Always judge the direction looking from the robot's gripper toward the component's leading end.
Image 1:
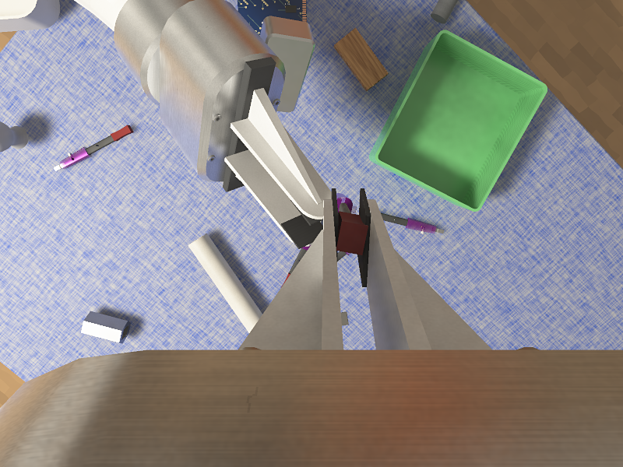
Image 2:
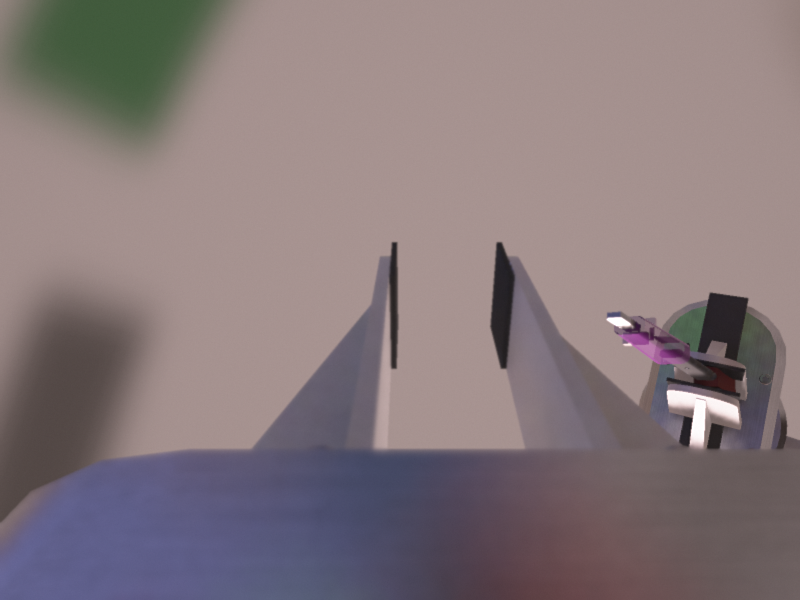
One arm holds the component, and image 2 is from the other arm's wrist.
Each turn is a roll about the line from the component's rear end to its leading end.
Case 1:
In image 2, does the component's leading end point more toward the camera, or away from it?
Toward

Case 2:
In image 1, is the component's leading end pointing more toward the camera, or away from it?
Away

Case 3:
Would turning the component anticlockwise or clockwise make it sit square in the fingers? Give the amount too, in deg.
Anticlockwise, 11 degrees
